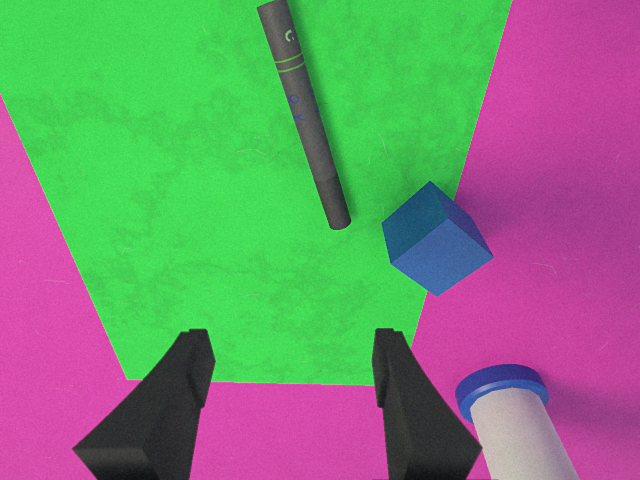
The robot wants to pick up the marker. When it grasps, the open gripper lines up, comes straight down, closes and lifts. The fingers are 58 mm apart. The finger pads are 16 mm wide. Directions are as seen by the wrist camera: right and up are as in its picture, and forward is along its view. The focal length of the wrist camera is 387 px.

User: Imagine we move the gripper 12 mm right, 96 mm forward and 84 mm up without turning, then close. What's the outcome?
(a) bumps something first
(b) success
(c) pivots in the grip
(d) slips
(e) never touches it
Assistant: e

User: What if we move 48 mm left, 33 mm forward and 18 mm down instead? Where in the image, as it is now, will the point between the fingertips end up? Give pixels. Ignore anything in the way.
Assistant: (190, 366)

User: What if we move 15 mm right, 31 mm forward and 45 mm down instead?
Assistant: (331, 428)

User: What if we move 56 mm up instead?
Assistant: (292, 189)

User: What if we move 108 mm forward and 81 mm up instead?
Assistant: (304, 172)

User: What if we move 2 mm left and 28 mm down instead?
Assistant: (286, 422)

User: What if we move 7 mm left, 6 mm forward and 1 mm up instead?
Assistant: (274, 338)

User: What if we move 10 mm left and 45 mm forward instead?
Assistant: (277, 319)

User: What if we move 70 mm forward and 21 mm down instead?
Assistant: (301, 349)
